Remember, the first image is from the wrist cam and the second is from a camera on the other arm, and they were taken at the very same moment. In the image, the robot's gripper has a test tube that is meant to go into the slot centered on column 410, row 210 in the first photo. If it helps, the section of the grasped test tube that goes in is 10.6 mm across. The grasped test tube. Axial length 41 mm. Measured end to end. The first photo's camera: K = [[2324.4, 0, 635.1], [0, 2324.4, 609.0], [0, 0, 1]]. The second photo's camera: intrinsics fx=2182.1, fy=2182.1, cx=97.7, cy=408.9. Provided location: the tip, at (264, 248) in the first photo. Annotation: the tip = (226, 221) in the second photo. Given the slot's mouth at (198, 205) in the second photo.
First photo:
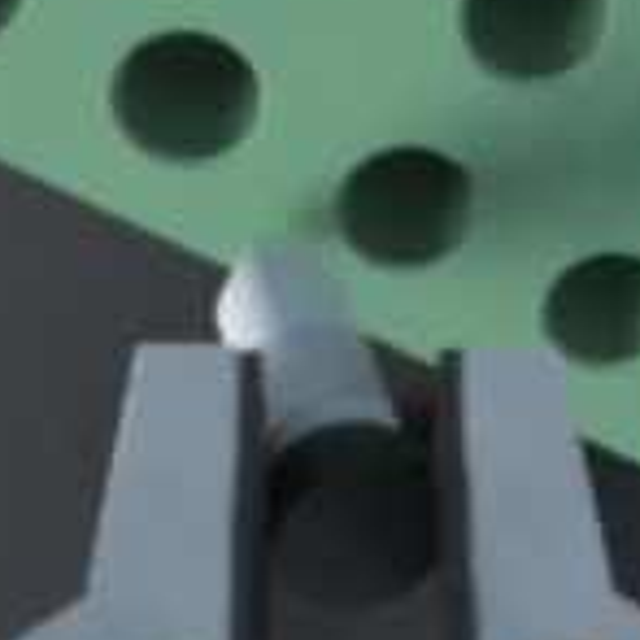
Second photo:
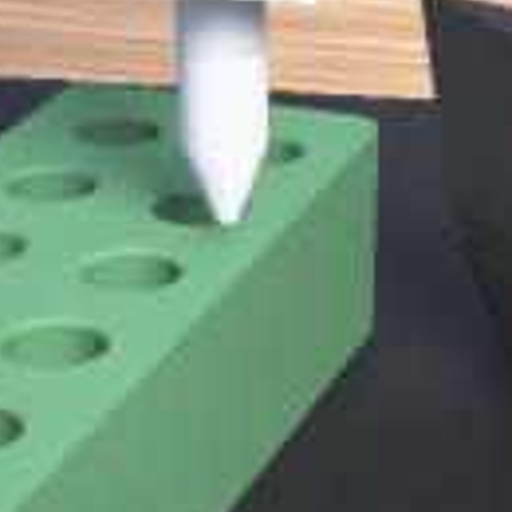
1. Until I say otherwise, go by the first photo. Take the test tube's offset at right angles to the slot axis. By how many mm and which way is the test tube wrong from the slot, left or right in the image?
12.5 mm left
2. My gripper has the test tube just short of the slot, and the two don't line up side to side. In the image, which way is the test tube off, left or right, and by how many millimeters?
Left, 12.5 mm
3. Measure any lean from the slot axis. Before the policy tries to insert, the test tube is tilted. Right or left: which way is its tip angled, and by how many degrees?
Left, 11 degrees
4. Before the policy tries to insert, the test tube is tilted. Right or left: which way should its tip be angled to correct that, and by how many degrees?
Right, 11 degrees
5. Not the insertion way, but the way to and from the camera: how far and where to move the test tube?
2.2 mm closer to the camera
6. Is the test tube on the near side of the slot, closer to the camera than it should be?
No
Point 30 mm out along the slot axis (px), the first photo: (420, 410)
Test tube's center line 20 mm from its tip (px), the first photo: (307, 378)
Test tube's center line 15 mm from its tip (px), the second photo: (222, 98)
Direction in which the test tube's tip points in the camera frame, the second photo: [0.05, 0.95, 0.29]
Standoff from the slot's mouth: 0.30 cm
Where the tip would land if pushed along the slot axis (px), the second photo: (226, 243)
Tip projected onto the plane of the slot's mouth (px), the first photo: (264, 229)
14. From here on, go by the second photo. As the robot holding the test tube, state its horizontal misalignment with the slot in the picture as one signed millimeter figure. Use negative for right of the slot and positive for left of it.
-3.5 mm
